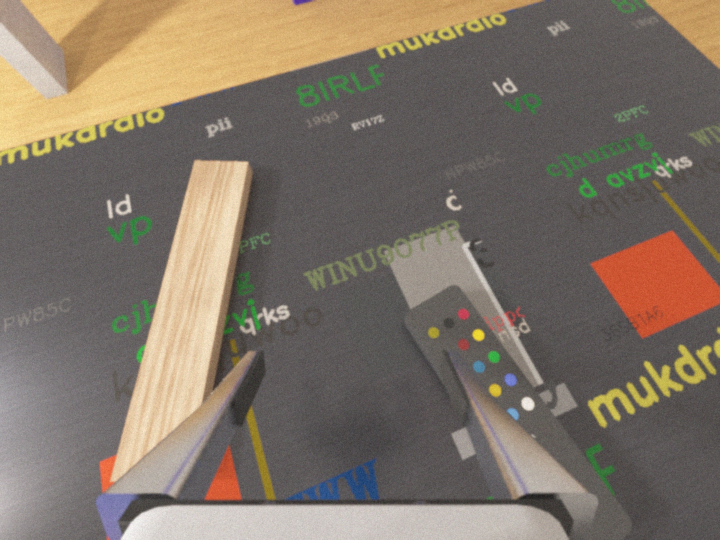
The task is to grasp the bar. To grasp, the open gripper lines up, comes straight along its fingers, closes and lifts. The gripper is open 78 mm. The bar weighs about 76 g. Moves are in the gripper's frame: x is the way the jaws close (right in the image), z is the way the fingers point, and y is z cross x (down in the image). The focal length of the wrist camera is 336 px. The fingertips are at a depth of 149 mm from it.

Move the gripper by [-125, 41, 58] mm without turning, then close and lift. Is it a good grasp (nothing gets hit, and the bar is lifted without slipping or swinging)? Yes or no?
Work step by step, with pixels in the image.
Open fingertips: [102, 364] and [222, 363]
Their height above the table: 11 mm
Way in: clear.
The fingers overlap it by 8 mm from their tips.
Width at the pads: 44 mm
Once gripped, the pads press on it about 5° from head-on.
Weight: about 76 g
Center of mass: [195, 296]
The pads can hold that.
Answer: Yes

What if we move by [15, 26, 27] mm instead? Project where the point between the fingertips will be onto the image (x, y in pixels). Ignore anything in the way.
[382, 373]

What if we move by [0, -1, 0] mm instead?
[352, 358]

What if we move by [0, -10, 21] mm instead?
[353, 319]
